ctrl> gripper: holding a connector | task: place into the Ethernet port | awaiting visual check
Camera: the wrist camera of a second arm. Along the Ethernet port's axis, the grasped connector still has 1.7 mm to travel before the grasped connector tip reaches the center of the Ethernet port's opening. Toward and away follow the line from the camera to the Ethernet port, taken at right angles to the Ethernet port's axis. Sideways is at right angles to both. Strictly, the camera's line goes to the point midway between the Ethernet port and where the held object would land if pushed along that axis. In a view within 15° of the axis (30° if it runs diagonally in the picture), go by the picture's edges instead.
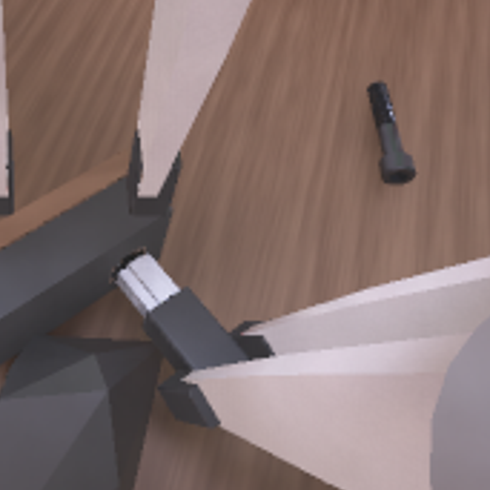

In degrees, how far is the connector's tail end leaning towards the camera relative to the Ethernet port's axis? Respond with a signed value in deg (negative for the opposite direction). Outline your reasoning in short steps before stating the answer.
If it were straight, the connector would be seen about 72° from end-on
It's seen about 75° from end-on
Its tail end leans 75 - 72 = 3° away from the camera, so its tip points towards the camera
Answer: -3
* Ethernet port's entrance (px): (127, 264)
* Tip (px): (131, 267)
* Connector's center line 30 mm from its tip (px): (197, 347)
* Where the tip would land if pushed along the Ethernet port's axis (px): (128, 263)
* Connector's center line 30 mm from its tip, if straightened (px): (199, 344)
